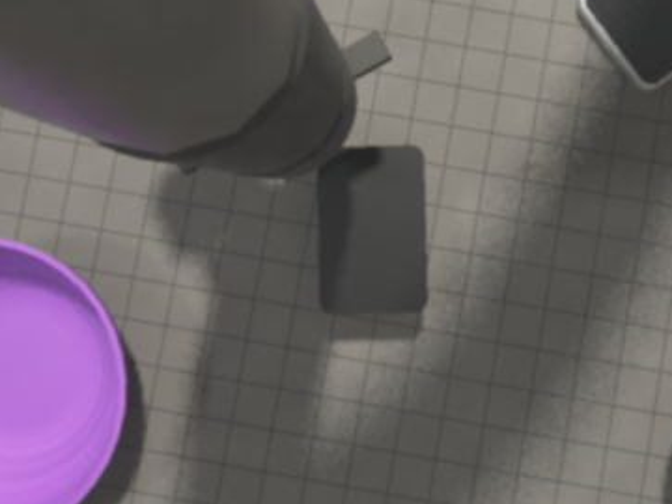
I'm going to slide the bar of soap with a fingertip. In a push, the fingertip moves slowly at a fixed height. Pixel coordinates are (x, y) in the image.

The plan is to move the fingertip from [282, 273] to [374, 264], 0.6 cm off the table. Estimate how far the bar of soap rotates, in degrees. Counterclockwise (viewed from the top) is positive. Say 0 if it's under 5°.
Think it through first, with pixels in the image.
In the image, it goes mostly right.
The center of mass is at [374, 228].
The push's line passes below the center of mass.
Pushing right, below the center of mass, turns it counterclockwise.
Answer: 32
